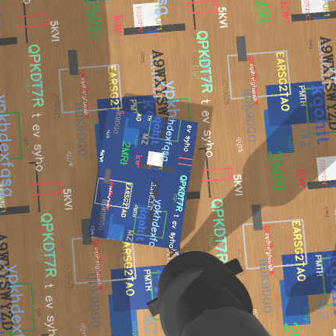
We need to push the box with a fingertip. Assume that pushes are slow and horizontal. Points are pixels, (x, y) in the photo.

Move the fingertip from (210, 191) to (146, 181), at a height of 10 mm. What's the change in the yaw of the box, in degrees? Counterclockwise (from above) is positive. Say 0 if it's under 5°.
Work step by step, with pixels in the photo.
In the photo, it goes mostly left.
The center of mass is at (143, 179).
The push's line passes through the center of mass.
Pushing left, through the center of mass, slides it with almost no turn.
Answer: 0
